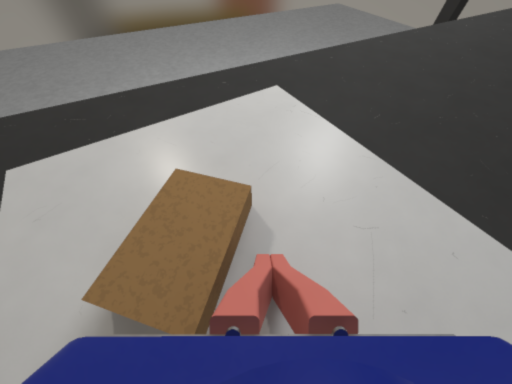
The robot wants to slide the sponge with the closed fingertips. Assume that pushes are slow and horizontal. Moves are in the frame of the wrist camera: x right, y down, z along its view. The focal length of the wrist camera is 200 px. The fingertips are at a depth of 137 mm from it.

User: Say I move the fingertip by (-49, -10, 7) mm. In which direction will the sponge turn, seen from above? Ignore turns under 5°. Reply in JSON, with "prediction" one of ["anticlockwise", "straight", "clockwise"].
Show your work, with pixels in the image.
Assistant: The push goes from (269, 268) to (201, 250).
In the image, it goes mostly left.
The center of mass is at (187, 241). Projected to the push's height, it's at (190, 245).
The push's line passes through the center of mass.
Pushing left, through the center of mass, slides it with almost no turn.
Answer: {"prediction": "straight"}

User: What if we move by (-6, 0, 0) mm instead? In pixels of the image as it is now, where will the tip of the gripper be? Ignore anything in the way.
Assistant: (261, 268)

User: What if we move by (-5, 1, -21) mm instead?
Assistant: (264, 284)

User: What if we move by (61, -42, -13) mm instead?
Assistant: (370, 209)

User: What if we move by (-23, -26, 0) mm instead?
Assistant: (235, 230)

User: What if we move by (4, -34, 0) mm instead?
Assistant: (275, 218)
